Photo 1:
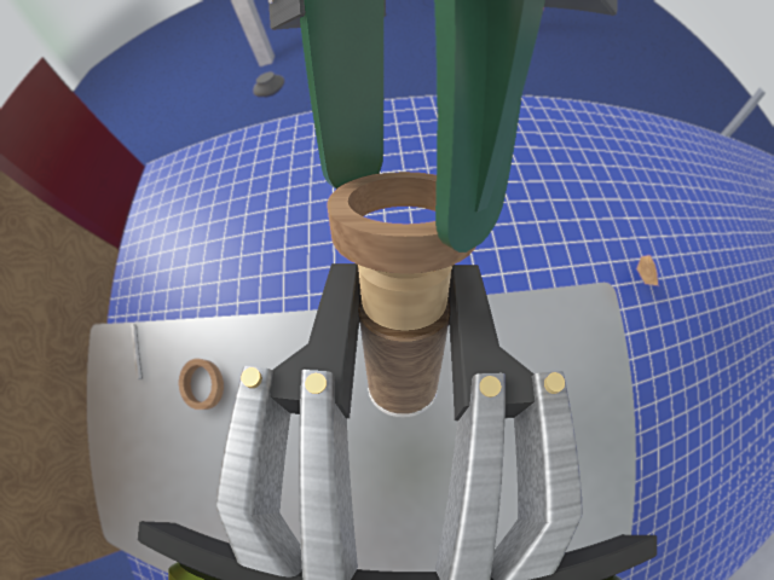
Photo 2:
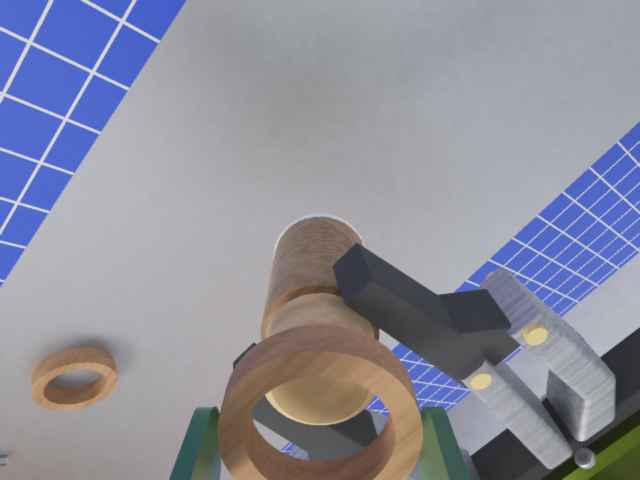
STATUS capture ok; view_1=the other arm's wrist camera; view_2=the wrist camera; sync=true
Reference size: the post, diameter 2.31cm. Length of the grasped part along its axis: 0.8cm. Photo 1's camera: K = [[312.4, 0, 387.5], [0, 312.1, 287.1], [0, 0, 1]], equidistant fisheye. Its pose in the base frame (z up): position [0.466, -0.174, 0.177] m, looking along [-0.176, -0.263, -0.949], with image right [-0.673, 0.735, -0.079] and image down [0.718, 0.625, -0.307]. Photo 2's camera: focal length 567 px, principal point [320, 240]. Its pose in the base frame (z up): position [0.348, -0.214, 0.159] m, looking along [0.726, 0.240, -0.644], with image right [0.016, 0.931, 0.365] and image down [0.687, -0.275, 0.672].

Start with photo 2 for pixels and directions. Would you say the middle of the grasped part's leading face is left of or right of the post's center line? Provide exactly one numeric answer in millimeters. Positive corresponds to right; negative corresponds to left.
0
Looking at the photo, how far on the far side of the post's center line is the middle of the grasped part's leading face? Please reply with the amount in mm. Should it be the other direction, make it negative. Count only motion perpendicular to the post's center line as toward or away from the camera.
0
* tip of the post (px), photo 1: [405, 254]
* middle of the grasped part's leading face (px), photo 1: [405, 229]
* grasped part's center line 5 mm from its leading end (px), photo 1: [405, 210]
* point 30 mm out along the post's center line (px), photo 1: [405, 129]
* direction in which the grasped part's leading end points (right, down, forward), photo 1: [0.03, 0.76, 0.65]
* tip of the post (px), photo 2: [320, 383]
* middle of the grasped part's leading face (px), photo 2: [320, 406]
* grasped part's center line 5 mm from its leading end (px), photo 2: [320, 425]
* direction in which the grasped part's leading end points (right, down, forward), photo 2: [0.00, -0.37, 0.93]
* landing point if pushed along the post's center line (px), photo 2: [320, 383]
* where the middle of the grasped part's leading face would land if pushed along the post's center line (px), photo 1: [405, 254]
